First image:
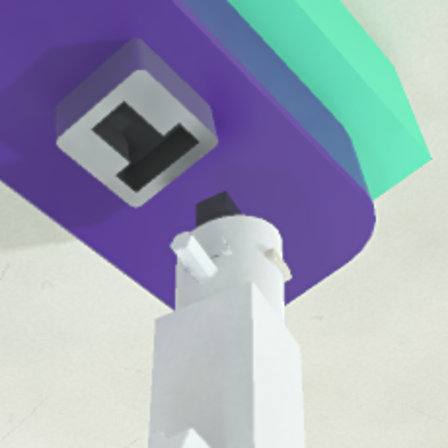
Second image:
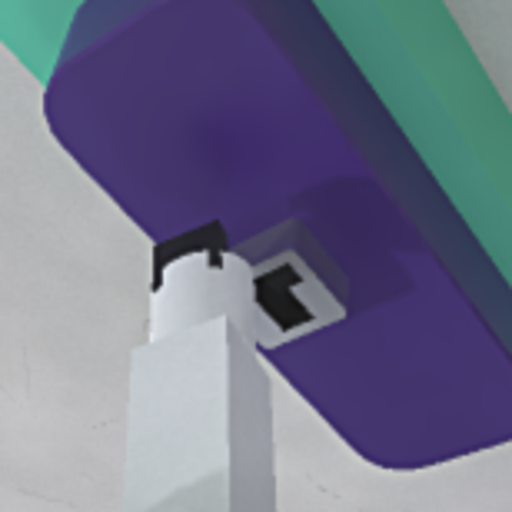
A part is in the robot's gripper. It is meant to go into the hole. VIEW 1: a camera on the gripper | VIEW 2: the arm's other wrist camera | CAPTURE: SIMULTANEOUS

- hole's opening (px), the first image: (138, 142)
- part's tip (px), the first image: (228, 221)
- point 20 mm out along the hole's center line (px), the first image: (155, 257)
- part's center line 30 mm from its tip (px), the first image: (228, 411)
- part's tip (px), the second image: (202, 255)
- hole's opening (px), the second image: (278, 302)
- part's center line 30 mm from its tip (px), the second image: (201, 439)
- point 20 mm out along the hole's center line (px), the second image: (262, 415)
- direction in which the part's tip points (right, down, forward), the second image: [0.01, -0.80, 0.59]
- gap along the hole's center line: 3 mm
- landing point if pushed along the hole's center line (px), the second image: (206, 237)
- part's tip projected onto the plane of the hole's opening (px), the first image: (225, 202)
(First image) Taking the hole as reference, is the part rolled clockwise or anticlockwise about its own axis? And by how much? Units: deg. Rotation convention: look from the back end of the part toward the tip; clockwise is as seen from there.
clockwise, 11°
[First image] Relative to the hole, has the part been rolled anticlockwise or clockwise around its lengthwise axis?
clockwise
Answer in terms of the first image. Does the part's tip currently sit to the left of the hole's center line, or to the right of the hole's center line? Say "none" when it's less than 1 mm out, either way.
right
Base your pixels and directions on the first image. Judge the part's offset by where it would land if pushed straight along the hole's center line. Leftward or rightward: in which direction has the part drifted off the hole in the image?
Rightward
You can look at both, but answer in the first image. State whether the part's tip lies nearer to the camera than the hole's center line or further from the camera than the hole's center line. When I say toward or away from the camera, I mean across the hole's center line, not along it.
further
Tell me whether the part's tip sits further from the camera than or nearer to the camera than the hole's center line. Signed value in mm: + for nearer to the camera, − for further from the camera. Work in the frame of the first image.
-11
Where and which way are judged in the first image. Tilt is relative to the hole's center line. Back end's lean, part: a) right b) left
b
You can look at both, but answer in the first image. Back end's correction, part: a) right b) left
a
